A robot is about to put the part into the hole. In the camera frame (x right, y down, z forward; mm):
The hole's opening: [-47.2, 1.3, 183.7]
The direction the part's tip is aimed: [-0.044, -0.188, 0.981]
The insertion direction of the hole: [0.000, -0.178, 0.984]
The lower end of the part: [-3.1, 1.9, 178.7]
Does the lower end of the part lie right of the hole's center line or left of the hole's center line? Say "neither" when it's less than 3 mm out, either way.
Right
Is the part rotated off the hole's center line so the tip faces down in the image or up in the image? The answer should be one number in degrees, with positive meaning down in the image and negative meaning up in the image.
-1
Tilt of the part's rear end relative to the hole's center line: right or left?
Right
